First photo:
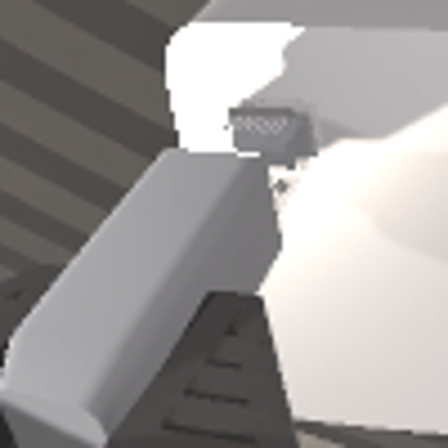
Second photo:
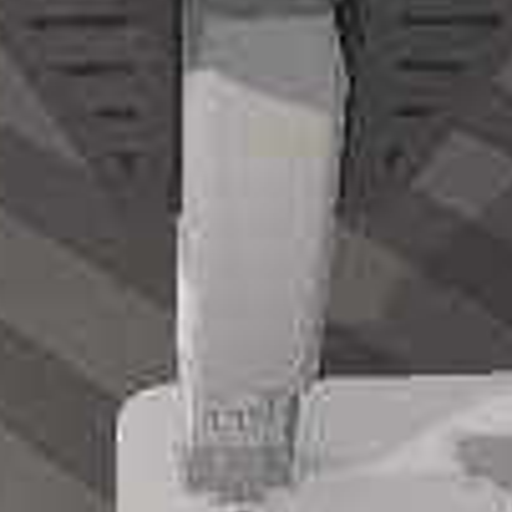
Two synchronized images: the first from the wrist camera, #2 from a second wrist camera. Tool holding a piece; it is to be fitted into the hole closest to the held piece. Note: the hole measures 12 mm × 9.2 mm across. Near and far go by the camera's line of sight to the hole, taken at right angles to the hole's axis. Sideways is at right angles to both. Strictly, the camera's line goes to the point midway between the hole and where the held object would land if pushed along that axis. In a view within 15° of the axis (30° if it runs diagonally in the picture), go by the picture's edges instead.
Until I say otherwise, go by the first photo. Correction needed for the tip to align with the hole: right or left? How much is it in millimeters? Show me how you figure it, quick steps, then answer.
Tip at (265, 138), hole at (271, 130)
Gap along the axis ≈ 2.1 mm
Pushed straight in, it lands at (271, 130)
Its miss has a component of 0.1 px right
Scale that way ≈ 7.72 px/mm
Offset = 0.1 / 7.72 = 0.0 mm
Final answer: 0.0 mm
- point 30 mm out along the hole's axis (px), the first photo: (179, 263)
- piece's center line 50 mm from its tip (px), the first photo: (88, 399)
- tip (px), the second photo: (238, 454)
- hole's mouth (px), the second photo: (237, 466)
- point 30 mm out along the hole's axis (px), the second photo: (250, 255)
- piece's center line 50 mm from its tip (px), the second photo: (260, 55)
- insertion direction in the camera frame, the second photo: [0.04, 0.76, 0.64]
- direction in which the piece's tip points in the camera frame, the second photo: [0.04, 0.76, 0.64]
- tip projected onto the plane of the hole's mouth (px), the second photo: (237, 467)
